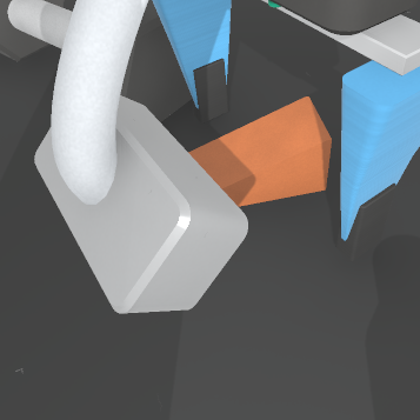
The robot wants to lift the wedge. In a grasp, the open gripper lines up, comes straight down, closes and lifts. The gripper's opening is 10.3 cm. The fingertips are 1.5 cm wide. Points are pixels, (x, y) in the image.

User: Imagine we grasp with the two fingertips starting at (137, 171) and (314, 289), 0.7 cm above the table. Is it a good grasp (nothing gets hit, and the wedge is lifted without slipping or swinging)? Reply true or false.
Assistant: false
